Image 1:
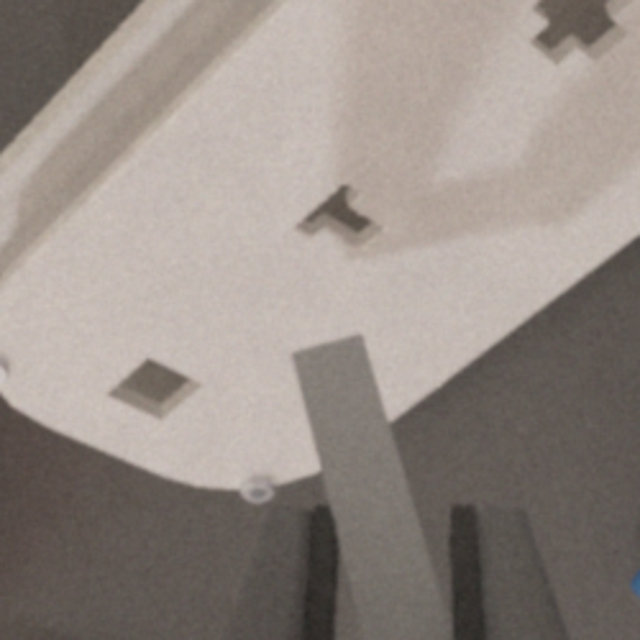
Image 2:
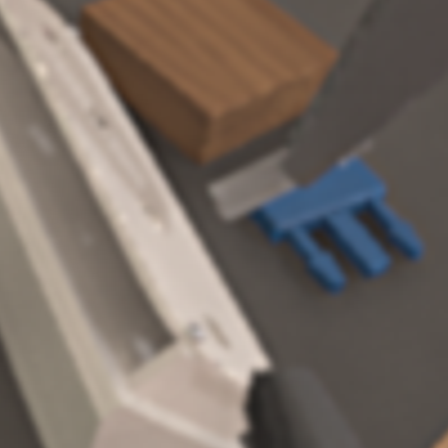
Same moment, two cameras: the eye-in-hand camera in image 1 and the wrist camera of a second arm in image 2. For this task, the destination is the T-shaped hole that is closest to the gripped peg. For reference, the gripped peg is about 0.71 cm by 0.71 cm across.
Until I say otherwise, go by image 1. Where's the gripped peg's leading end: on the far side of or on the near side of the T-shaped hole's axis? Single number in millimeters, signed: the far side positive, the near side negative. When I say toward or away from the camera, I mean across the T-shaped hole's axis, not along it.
+5.6

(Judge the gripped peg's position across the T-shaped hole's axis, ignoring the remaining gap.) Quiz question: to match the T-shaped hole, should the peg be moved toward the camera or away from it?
Toward it

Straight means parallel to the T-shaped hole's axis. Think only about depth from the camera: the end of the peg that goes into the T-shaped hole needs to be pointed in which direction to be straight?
Away from the camera

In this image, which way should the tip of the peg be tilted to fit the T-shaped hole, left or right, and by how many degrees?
Right, 8 degrees

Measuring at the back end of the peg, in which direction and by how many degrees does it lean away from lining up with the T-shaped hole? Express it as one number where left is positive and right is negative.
-8°

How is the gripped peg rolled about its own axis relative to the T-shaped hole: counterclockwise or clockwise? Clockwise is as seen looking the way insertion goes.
Clockwise

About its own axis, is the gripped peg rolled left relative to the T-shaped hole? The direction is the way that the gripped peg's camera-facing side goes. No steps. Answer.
No
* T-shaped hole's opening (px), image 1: (346, 223)
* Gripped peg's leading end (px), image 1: (329, 357)
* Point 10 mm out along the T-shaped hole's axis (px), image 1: (356, 293)
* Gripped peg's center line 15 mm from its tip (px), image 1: (369, 500)
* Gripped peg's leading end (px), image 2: (217, 205)
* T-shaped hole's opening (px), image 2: (154, 217)
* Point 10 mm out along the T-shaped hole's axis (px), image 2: (190, 188)
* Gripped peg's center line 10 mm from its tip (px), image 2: (260, 183)
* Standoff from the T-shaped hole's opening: 12.8 mm
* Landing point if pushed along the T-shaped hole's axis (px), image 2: (170, 241)
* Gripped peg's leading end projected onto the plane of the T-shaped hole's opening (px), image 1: (318, 266)

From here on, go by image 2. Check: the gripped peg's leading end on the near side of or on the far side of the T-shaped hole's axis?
Near side

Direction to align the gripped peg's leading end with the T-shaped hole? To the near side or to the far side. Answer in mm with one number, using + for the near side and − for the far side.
-2.2

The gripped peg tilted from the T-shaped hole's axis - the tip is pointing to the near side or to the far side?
Near side
